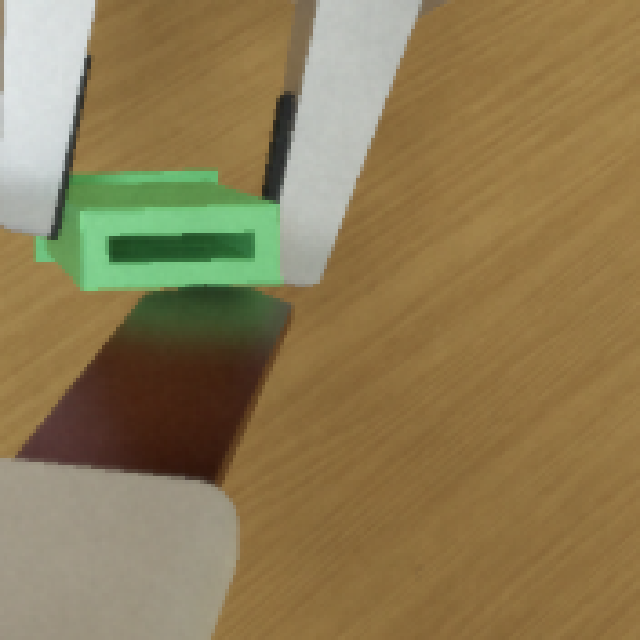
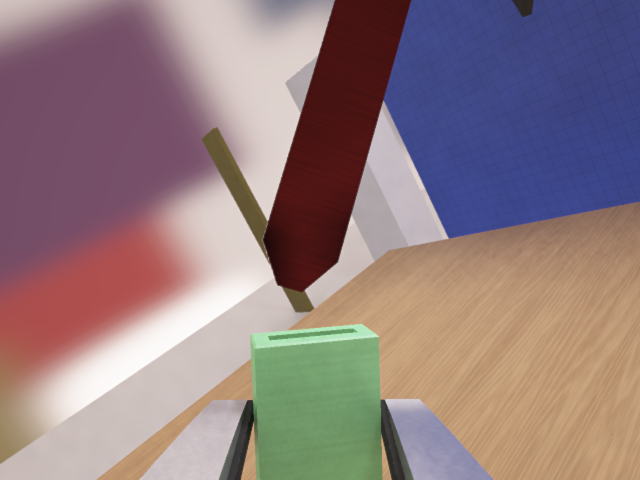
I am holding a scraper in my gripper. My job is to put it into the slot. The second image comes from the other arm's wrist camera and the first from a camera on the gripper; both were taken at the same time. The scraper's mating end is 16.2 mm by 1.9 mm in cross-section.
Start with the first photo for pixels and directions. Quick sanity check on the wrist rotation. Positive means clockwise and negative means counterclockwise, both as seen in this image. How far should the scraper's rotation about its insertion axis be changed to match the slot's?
-3°
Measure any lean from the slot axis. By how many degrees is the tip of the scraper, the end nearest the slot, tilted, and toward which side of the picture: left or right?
19° to the right
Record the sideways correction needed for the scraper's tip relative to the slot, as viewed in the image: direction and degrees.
Left, 19°
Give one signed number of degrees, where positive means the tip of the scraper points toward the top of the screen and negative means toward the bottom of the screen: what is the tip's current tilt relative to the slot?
6
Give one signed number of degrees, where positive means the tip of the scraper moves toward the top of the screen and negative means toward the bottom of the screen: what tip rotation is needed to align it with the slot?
-6
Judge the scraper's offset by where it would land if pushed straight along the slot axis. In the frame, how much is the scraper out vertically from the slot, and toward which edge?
4 mm, toward the bottom edge
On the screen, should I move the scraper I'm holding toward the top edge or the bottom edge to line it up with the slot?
top
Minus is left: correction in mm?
-4 mm
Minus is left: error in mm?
4 mm
